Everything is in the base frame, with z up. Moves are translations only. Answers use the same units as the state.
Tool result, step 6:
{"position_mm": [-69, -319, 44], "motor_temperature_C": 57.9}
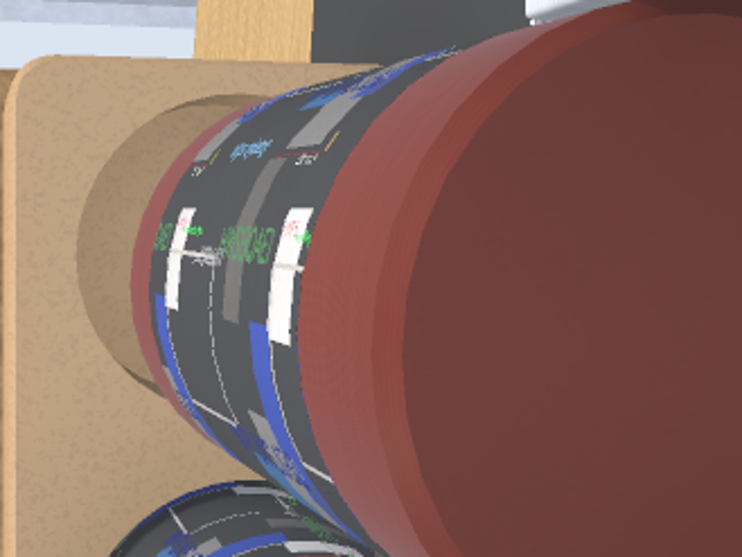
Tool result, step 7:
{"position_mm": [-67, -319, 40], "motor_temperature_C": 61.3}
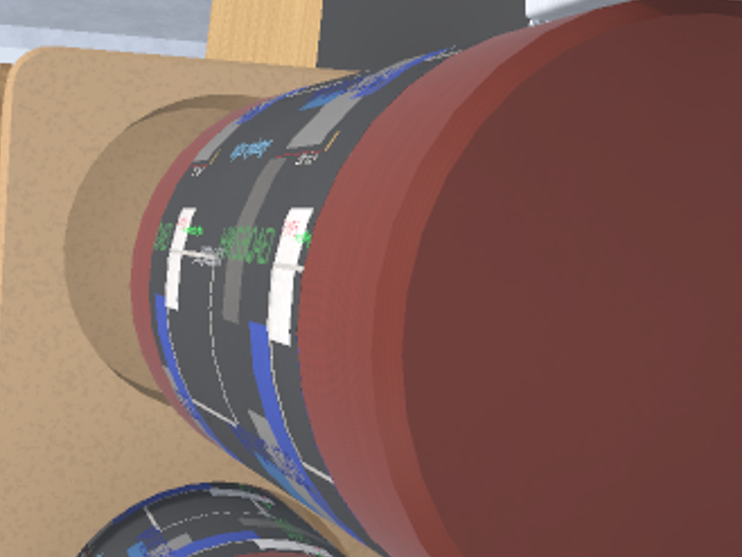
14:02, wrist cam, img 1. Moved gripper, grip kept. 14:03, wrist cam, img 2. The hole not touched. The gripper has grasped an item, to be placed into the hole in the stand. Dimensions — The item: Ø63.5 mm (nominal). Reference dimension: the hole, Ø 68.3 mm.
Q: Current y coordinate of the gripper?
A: -319 mm
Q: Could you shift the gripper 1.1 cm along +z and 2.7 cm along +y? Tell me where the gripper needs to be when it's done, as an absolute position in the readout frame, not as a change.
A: [-67, -292, 51]
